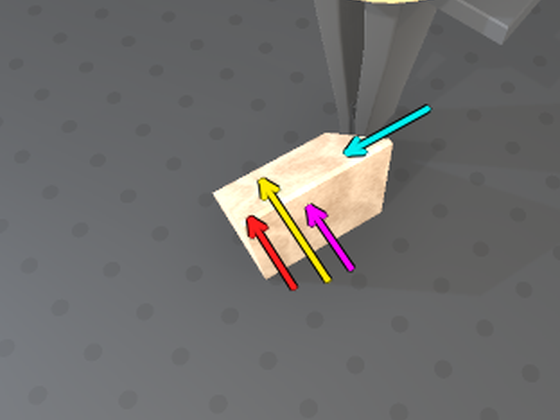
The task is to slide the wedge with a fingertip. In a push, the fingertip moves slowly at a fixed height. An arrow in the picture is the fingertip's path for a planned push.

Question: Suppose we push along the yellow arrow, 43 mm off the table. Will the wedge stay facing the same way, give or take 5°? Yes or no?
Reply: No
